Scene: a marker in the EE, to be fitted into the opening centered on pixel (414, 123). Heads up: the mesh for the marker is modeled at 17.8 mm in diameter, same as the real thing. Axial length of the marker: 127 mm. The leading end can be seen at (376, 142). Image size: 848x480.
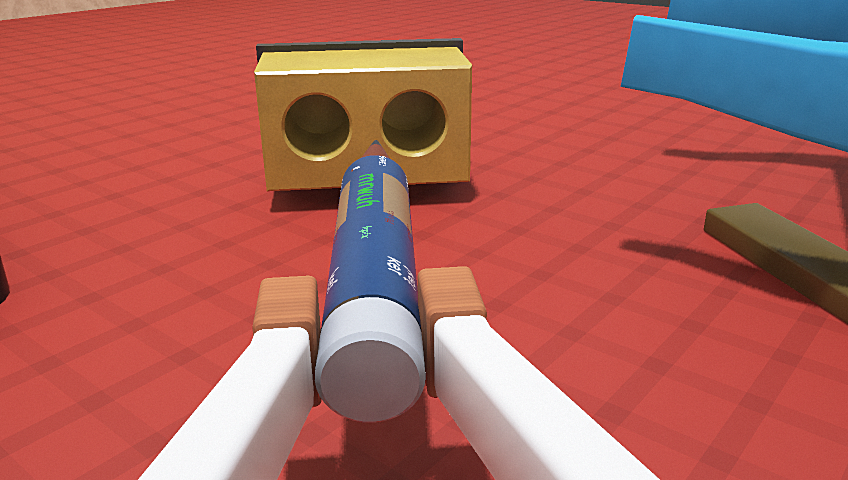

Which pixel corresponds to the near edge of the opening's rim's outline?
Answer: (406, 92)
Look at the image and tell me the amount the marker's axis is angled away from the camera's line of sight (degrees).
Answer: 17
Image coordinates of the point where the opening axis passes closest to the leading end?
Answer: (421, 143)
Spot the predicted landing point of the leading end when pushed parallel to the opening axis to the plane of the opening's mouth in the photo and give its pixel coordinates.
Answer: (372, 122)
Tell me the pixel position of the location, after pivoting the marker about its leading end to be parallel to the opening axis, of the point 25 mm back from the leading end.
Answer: (380, 168)
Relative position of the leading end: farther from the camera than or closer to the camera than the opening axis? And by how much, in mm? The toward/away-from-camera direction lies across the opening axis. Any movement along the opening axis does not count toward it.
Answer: 4 mm closer
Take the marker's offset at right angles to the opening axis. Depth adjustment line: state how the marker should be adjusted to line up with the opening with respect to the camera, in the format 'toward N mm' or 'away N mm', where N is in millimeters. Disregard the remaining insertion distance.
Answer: away 4 mm
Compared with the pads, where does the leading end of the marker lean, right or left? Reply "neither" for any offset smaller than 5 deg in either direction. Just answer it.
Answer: neither
